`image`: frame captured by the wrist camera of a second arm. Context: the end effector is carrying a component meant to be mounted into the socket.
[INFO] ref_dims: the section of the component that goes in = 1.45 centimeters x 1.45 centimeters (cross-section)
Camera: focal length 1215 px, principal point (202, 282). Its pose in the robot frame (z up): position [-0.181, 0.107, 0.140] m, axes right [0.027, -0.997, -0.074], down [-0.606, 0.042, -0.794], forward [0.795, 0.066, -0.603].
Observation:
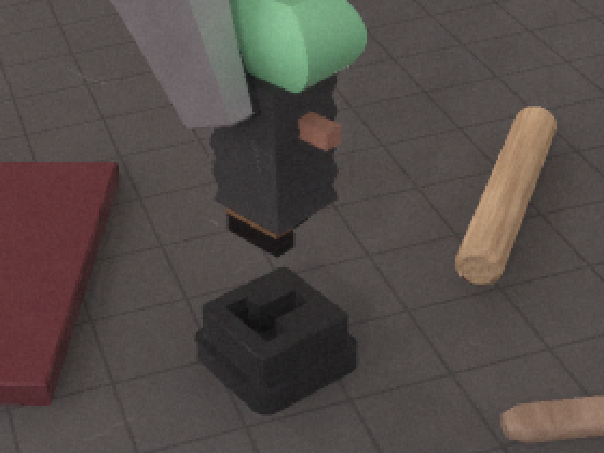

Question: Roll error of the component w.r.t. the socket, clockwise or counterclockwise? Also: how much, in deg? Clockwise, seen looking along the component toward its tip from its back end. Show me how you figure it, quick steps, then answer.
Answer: Across its tip, its midline runs from (253, 244) to (300, 216)
Matched to the socket, that would run from (250, 242) to (303, 218)
So it's rolled about 8° counterclockwise
So: Counterclockwise, 8 degrees

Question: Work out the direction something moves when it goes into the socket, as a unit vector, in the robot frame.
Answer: [0.00, 0.00, -1.00]

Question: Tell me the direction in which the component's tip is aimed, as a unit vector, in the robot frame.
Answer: [0.00, 0.00, -1.00]

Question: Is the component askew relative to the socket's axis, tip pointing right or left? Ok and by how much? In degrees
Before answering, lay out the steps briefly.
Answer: Tip at (277, 230)
50 mm back along its center line: (267, 7)
If it were straight, that would be at (267, 7)
The difference has a component of 0.0 px left
At about 5.44 px/mm, that's 0.0 / 5.44 = 0.0 mm
Its back end leans asin(0.0 / 50) = 0° that way
So: 0 degrees

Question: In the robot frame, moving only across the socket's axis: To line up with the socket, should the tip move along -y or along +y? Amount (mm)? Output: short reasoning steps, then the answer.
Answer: Move right ≈ -1.5 mm, along [0.01, -1.00, 0.00]
Move farther from the camera ≈ 1.9 mm, along [1.00, 0.01, 0.00]
y: -1.5 × -1.0 + 1.9 × 0.01 = 1.5 mm
So: +y, 1.5 mm

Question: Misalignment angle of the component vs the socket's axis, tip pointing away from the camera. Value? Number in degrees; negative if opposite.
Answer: 0

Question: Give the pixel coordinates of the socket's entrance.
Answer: (273, 309)

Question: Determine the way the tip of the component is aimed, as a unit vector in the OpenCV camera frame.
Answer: [0.07, 0.79, 0.60]

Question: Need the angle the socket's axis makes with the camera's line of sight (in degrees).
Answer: 51 degrees

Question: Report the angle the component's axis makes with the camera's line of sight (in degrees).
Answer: 55 degrees

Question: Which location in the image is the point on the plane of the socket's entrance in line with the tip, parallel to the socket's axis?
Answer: (281, 314)

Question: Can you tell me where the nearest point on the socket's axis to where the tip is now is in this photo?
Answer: (269, 225)
